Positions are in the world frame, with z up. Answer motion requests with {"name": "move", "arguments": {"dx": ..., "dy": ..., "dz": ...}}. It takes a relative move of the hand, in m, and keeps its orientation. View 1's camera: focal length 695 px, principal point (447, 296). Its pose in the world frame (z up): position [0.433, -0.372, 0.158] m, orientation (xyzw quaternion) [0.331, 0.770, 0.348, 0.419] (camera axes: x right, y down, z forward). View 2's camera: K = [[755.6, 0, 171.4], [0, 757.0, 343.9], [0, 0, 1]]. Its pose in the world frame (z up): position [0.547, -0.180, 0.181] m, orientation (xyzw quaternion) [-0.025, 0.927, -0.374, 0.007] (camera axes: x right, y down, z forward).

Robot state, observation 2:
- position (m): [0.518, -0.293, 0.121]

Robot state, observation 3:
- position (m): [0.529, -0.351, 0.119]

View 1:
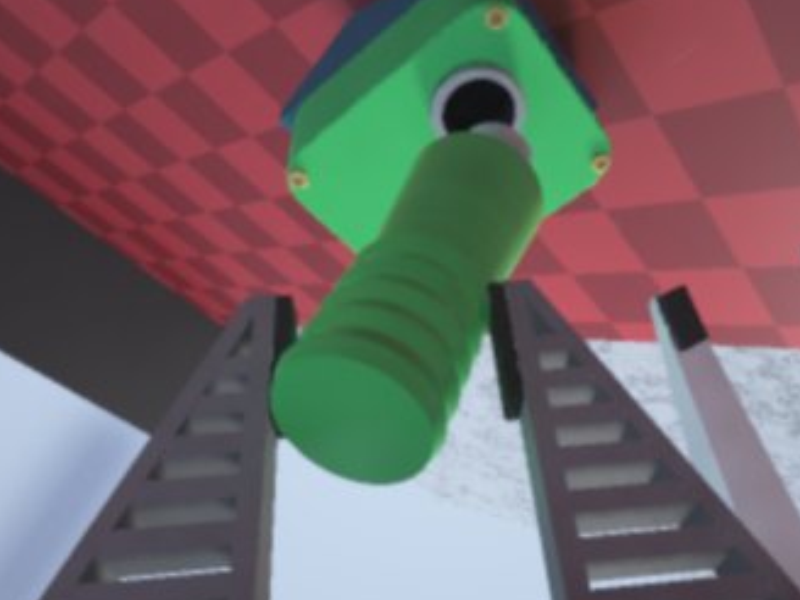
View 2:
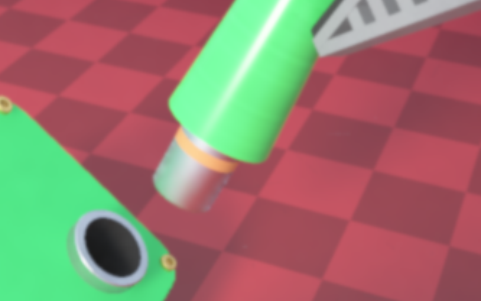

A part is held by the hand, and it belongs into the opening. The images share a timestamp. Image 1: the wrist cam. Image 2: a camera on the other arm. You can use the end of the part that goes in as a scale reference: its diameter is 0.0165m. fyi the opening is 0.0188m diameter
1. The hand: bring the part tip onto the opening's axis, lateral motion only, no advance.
{"name": "move", "arguments": {"dx": 0.002, "dy": 0.002, "dz": 0.001}}

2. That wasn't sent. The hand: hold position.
{"name": "move", "arguments": {"dx": 0.000, "dy": 0.000, "dz": 0.000}}
